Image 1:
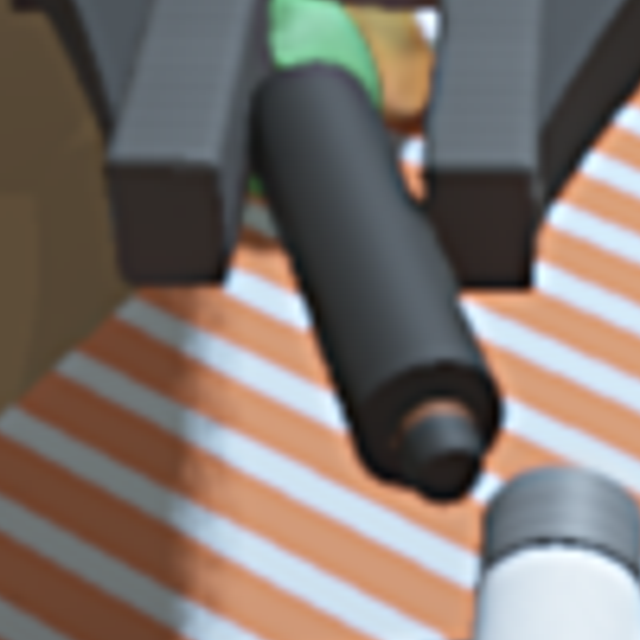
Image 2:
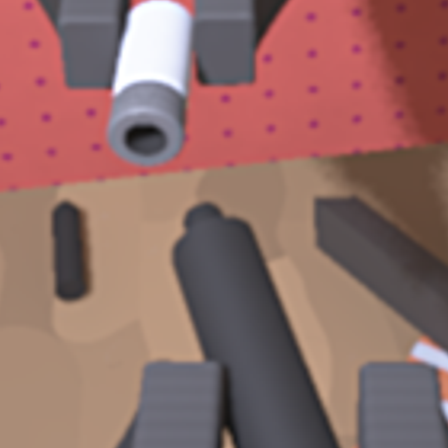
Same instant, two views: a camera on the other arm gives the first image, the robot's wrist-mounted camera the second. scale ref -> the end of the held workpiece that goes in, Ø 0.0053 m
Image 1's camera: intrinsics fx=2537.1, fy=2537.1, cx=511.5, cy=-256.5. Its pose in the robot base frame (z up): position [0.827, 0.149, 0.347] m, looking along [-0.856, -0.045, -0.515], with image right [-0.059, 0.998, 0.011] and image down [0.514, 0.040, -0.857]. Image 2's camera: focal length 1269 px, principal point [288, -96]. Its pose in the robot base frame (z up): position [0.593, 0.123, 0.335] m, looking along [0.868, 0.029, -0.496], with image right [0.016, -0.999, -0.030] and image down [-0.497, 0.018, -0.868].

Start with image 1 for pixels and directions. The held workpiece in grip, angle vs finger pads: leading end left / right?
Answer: Right
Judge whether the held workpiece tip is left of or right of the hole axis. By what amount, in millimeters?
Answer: Left, 7.2 mm
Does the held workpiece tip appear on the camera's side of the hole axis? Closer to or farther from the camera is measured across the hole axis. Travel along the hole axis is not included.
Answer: No
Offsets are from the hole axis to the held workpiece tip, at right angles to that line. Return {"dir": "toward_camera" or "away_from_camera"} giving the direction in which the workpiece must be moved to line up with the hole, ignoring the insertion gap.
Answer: {"dir": "toward_camera"}
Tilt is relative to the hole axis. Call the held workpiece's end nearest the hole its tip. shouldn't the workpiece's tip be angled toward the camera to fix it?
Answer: no
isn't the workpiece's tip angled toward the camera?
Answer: yes
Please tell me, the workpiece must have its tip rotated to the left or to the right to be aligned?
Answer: To the left.
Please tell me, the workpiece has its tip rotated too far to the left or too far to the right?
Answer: Too far to the right.
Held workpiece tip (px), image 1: [450, 478]
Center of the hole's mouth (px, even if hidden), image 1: [563, 521]
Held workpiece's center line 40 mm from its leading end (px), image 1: [317, 144]
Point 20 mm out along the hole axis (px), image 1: [573, 299]
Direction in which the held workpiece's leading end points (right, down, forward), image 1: [0.28, 0.40, -0.87]
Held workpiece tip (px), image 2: [201, 215]
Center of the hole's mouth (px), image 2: [145, 139]
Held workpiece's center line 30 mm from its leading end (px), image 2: [276, 422]
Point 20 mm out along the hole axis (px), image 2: [128, 258]
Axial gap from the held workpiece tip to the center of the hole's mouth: 8.4 mm
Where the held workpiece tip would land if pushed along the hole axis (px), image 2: [205, 168]
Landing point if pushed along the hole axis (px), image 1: [440, 577]
